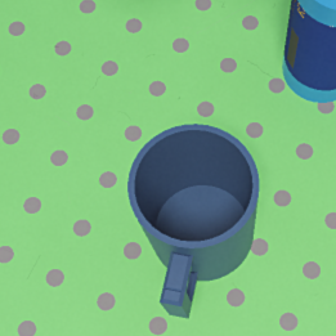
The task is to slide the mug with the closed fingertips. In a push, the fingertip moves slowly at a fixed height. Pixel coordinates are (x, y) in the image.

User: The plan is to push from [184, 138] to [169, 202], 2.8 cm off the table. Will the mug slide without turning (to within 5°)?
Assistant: No
